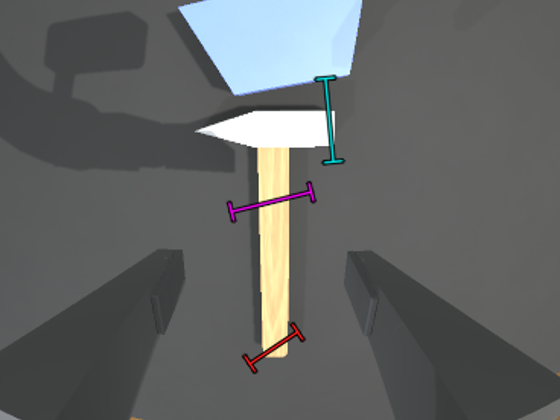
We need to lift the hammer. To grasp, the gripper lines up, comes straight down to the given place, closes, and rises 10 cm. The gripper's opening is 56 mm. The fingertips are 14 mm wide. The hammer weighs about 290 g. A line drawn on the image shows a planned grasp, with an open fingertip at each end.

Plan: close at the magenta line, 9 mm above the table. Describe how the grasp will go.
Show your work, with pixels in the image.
Open fingertips: (231, 211) and (311, 192)
Way in: clear.
The fingers overlap it by 7 mm from their tips.
Width at the pads: 23 mm
Once gripped, the pads press on it head-on.
Weight: about 290 g
Center of mass: (277, 145), 38 mm horizontally from the middle of where it's gripped
The pads can hold that.
Answer: It's held firmly, and lifts cleanly.
